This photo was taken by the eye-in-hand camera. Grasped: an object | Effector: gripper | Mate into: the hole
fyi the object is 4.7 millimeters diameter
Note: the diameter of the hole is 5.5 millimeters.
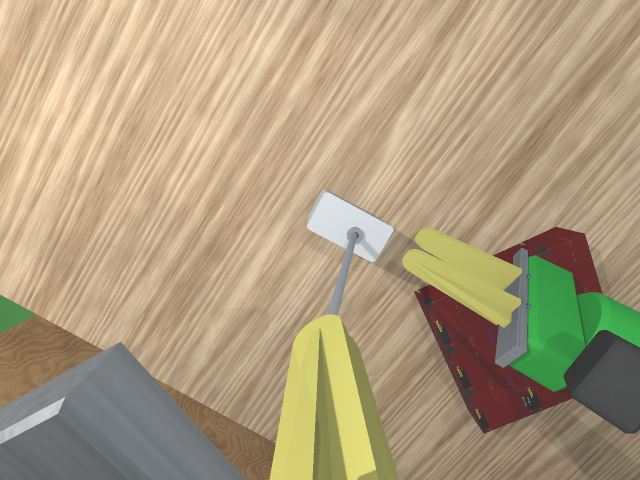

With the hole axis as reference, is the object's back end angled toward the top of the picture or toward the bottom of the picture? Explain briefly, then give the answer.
Tip at [354, 235]
50 mm back along its center line: [346, 263]
If it were straight, that would be at [366, 253]
The difference has a component of 10.4 px toward the bottom of the picture
At about 1.65 px/mm, that's 10.4 / 1.65 = 6.3 mm
Its back end leans asin(6.3 / 50) = 7° that way, so its tip points toward the top of the picture
=> Down
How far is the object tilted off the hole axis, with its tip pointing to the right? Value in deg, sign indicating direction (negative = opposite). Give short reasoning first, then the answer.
Tip at [354, 235]
50 mm back along its center line: [346, 263]
If it were straight, that would be at [366, 253]
The difference has a component of 19.1 px to the left
At about 1.72 px/mm, that's 19.1 / 1.72 = 11.1 mm
Its back end leans asin(11.1 / 50) = 13° that way, so its tip points to the right
=> 13
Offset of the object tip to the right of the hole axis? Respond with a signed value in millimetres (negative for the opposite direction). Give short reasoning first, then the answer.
Tip at [354, 235], hole at [355, 235]
Gap along the axis ≈ 2.5 mm
Pushed straight in, it lands at [353, 234]
Its miss has a component of 1.8 px to the left
Scale that way ≈ 1.33 px/mm
Offset = 1.8 / 1.33 = 1.4 mm
=> -1.4
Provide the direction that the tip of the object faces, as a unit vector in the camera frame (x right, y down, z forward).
[0.21, -0.35, 0.91]
